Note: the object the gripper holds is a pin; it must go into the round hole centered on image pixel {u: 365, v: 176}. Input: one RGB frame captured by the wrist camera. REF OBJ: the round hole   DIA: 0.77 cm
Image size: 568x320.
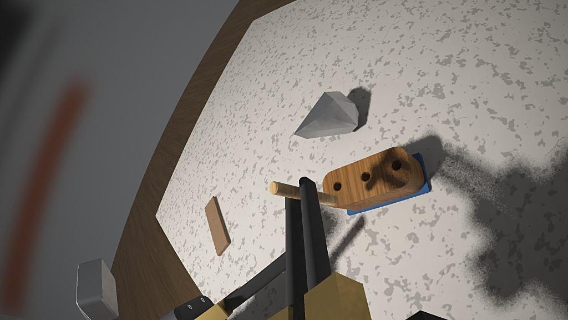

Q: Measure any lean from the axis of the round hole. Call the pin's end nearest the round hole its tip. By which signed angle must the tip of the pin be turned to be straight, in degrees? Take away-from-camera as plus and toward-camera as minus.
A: +2°

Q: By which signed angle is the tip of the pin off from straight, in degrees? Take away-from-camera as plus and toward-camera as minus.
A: -2°

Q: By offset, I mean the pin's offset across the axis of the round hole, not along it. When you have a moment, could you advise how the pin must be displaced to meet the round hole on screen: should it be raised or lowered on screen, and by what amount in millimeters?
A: Raised, 23.0 mm

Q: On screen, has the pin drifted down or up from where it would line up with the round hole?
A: Down

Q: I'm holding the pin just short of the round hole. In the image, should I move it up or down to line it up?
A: up
